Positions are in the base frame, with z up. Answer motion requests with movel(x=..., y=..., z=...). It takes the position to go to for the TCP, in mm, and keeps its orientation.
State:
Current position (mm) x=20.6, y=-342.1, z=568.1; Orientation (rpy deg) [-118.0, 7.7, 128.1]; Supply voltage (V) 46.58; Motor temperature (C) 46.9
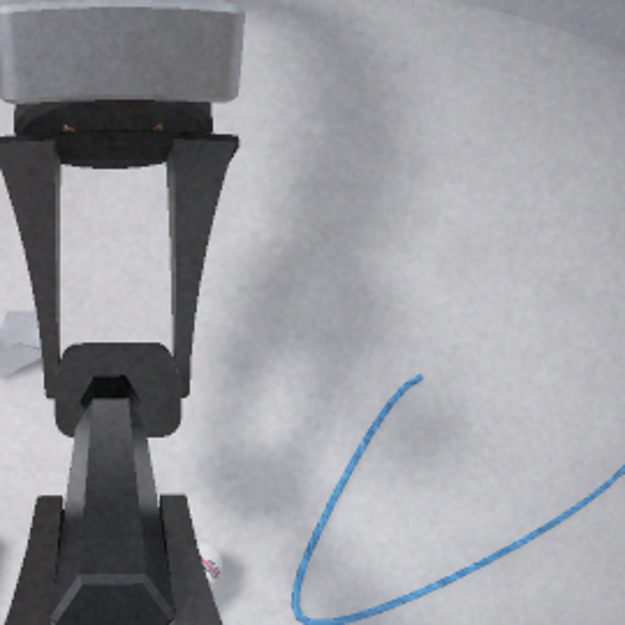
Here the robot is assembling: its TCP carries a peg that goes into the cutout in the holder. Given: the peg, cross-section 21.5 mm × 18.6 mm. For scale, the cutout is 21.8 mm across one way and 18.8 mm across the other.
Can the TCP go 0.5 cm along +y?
movel(x=20.6, y=-337.1, z=568.1)
